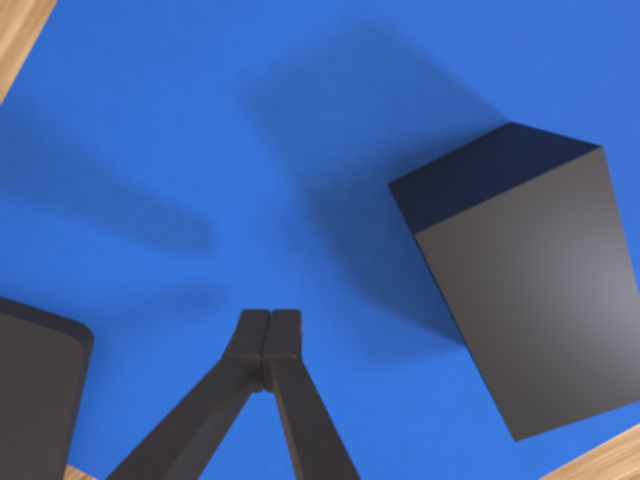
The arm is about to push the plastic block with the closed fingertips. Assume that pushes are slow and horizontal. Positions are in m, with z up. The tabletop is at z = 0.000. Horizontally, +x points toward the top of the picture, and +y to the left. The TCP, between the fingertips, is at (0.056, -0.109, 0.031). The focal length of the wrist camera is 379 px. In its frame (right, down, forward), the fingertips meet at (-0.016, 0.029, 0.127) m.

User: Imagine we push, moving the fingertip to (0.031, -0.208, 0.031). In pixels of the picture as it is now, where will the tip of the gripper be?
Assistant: (553, 383)

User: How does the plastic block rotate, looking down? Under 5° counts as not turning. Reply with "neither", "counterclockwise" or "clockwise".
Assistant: counterclockwise
